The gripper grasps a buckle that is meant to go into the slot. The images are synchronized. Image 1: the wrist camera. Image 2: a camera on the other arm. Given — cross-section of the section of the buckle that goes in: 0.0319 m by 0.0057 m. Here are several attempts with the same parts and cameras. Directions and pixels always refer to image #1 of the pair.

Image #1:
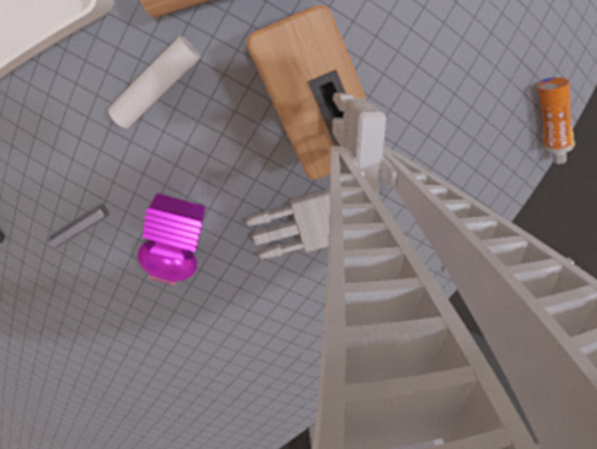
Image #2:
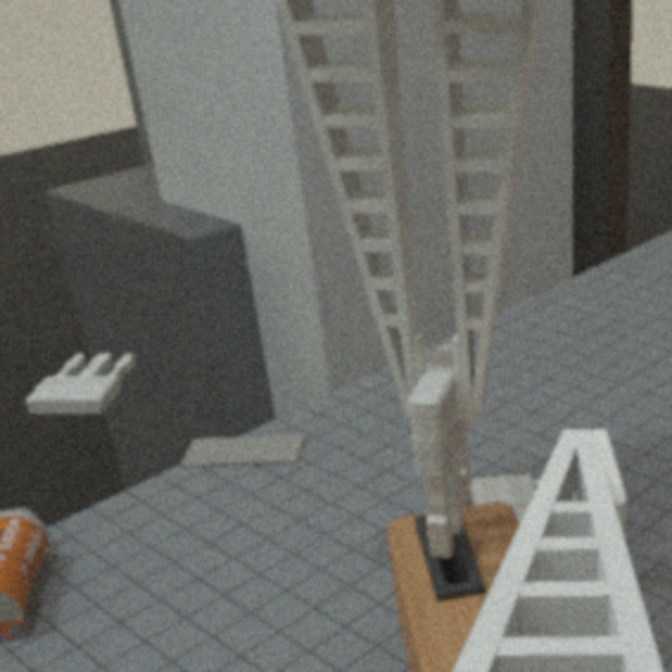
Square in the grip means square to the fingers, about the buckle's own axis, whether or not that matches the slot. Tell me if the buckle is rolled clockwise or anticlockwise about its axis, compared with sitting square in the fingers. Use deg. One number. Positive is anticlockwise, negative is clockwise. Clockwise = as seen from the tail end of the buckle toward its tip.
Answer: 0
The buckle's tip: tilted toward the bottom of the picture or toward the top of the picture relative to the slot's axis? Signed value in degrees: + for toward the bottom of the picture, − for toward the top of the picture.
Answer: 0
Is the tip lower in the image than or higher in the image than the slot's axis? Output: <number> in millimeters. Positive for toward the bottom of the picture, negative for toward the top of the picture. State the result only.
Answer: +2.7
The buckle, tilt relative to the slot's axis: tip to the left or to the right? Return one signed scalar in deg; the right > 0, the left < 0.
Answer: 0
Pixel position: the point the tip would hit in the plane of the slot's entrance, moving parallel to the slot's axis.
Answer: (336, 121)

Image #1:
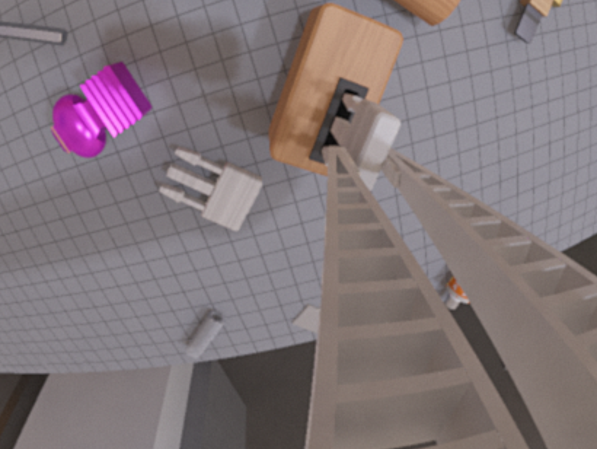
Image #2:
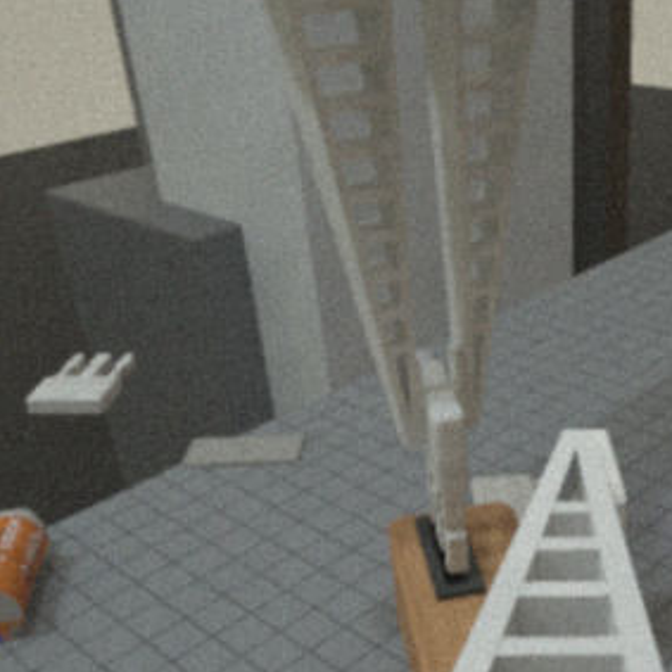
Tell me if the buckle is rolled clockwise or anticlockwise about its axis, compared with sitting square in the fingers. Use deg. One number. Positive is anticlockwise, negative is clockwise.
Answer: -19
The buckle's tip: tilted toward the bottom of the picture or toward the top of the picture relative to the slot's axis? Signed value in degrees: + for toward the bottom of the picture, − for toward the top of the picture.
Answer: 0
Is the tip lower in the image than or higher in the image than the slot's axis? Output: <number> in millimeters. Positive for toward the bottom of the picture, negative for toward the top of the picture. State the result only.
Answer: -0.2
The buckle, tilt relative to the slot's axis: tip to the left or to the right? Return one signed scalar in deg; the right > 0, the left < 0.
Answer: 0
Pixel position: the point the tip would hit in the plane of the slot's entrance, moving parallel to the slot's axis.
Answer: (338, 124)

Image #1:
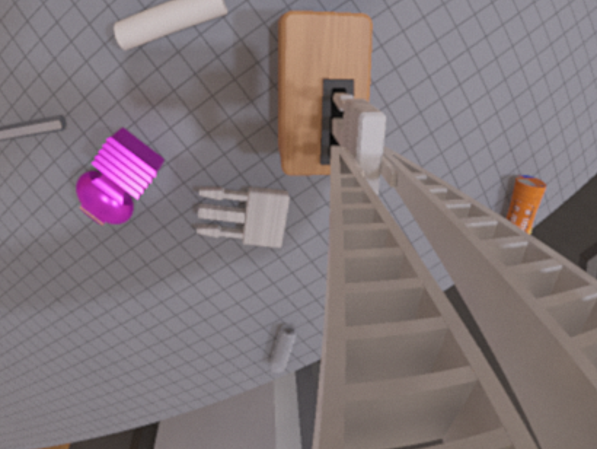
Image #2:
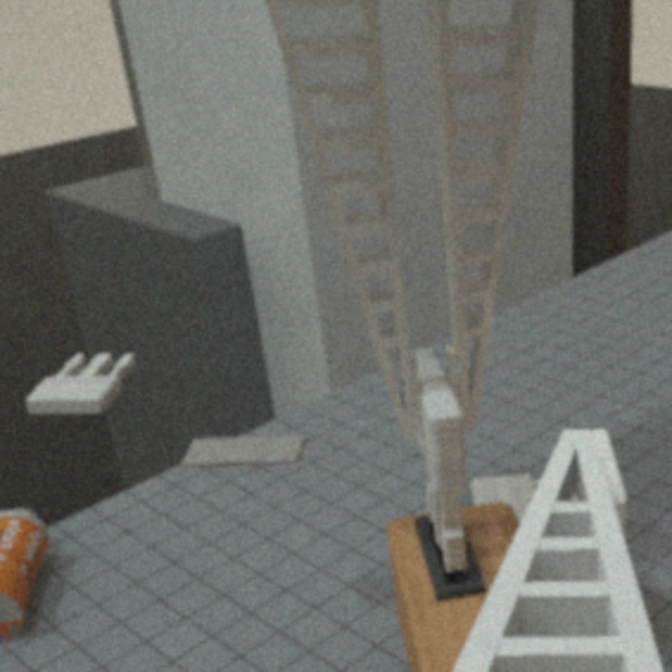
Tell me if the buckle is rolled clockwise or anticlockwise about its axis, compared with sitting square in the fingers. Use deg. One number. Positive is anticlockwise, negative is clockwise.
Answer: 0
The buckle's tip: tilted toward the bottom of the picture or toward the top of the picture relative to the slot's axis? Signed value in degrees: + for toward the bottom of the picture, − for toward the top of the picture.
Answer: 0
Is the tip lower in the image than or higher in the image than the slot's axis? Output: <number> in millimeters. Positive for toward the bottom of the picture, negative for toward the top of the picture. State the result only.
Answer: 0.0
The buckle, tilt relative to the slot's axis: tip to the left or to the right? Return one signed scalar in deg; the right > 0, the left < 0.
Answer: 0
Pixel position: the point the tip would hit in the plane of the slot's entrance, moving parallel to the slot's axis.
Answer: (337, 123)

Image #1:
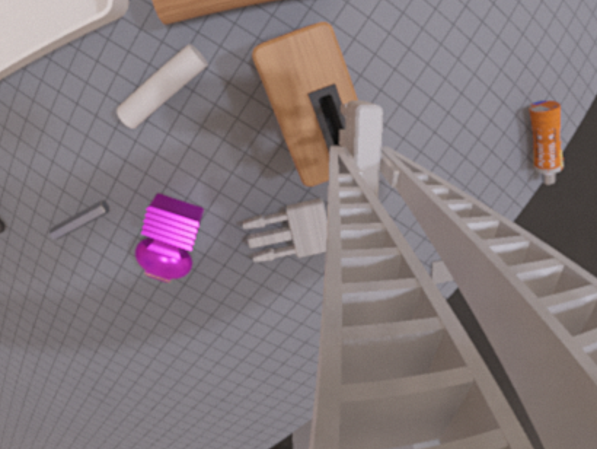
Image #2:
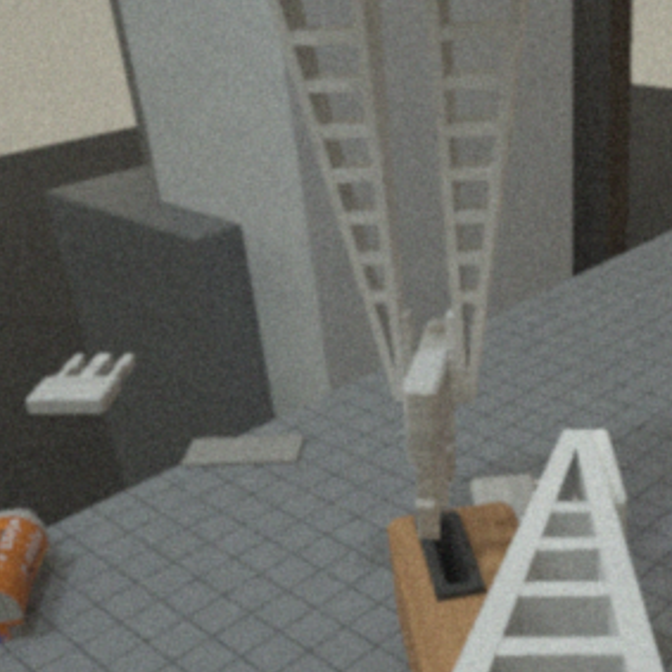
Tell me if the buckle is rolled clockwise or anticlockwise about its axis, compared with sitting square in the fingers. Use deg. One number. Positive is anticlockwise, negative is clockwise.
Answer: 0
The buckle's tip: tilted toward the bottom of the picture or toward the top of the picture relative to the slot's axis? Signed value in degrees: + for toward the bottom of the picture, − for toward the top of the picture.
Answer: +6
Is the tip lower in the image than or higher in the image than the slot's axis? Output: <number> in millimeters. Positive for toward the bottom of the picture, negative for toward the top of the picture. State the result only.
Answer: +0.6
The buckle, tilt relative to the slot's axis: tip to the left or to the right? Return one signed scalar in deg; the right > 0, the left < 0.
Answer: +4
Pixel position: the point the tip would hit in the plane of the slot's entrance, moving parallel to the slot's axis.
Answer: (339, 128)

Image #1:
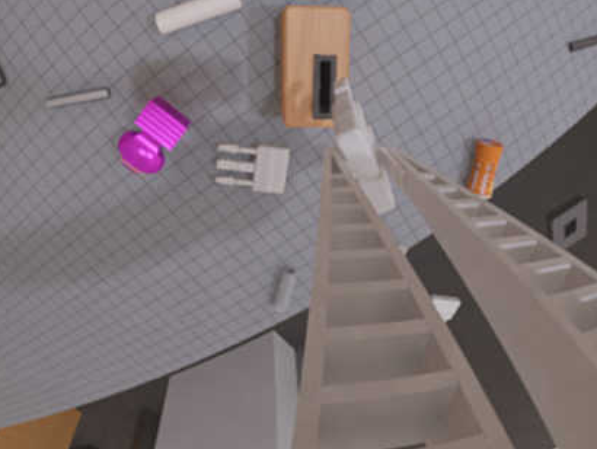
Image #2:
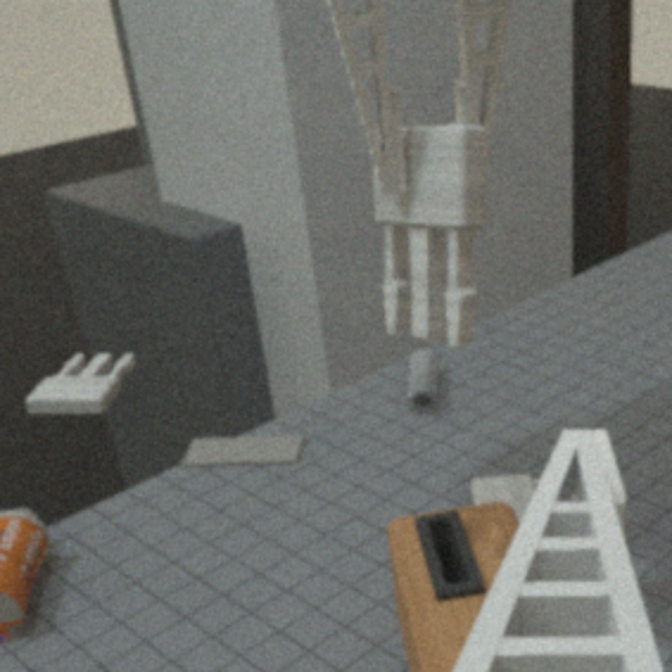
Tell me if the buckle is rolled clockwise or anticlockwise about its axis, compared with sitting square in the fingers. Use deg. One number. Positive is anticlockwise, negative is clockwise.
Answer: +30
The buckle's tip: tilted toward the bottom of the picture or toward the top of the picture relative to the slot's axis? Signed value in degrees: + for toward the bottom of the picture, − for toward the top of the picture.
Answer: -14
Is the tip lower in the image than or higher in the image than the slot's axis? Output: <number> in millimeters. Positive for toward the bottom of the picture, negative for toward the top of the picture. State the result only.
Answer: -3.5
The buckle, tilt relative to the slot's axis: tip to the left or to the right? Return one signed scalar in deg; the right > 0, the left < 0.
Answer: +6
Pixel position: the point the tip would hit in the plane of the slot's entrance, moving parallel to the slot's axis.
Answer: (326, 81)

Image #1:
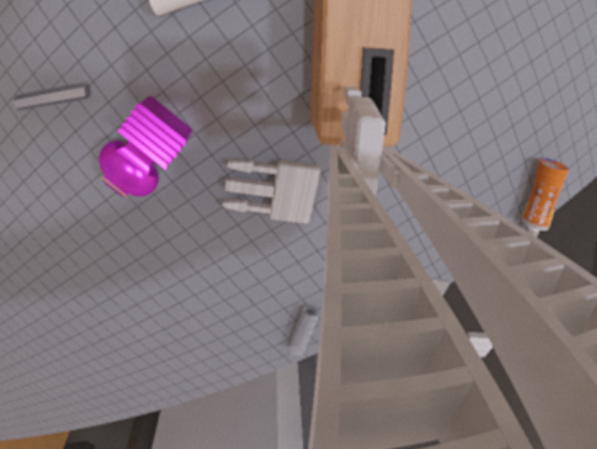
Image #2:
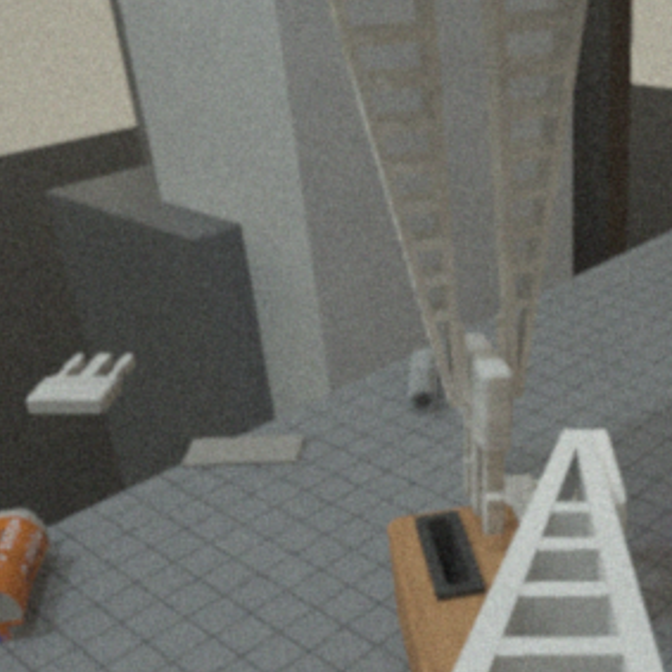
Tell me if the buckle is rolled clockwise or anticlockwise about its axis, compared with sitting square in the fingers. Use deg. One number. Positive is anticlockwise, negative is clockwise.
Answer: 0
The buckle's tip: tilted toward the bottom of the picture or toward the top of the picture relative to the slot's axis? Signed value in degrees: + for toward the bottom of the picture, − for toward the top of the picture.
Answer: -5
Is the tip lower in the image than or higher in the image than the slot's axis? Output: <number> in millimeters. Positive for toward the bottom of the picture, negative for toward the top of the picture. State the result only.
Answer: +10.9
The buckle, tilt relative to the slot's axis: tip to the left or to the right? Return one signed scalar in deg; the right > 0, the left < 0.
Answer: +4
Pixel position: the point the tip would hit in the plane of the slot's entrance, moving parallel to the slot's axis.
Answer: (346, 115)
